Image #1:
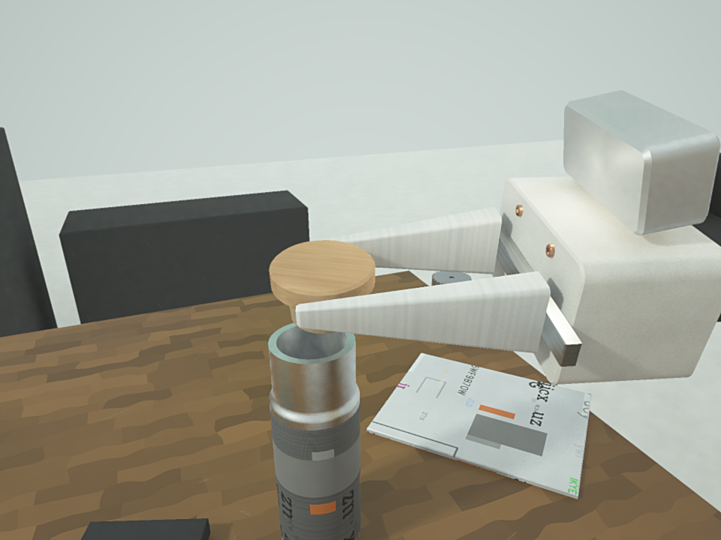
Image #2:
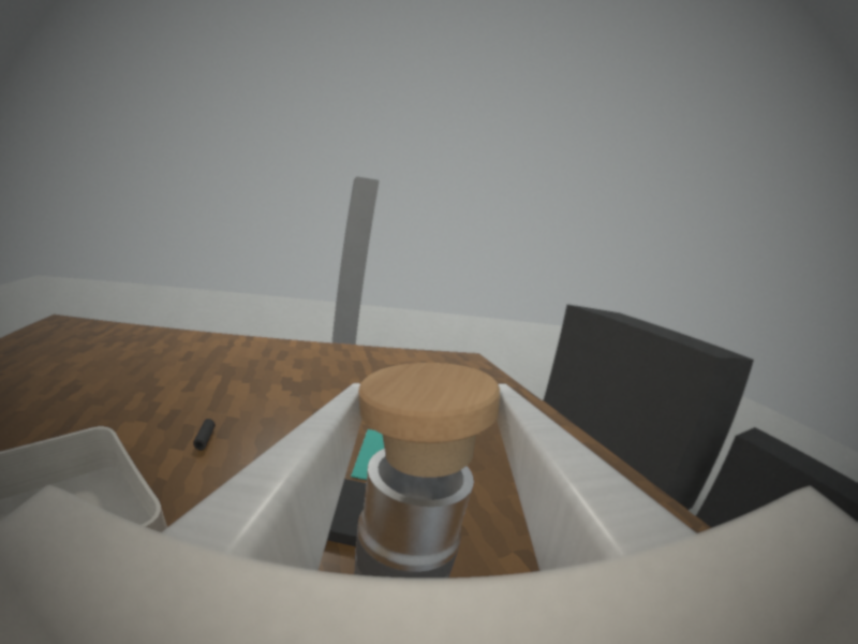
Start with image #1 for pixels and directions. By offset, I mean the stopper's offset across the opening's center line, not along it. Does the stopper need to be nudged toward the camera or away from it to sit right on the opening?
Toward it

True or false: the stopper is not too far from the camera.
False

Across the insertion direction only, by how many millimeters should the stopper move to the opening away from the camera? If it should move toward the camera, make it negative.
-0.6 mm

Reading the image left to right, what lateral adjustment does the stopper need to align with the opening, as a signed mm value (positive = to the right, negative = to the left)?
-5.8 mm

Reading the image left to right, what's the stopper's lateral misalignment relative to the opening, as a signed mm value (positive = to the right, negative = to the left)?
+5.8 mm

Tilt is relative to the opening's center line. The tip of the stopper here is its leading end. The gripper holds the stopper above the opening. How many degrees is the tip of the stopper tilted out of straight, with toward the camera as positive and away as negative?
-9°

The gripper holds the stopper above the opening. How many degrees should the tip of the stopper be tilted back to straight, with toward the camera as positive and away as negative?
+9°

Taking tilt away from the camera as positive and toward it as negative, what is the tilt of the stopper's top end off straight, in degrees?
-9°
